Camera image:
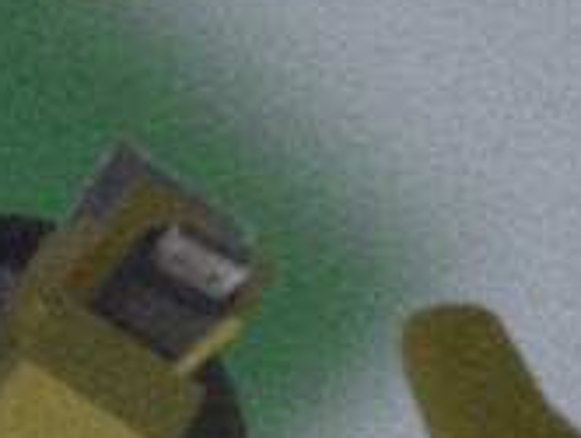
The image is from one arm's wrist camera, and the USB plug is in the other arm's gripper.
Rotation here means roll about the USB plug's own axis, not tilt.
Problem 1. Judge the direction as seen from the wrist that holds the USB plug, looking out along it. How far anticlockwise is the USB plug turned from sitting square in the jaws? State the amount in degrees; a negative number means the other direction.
-7
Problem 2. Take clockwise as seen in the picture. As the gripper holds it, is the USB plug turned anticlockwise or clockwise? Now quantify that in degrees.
anticlockwise, 7°
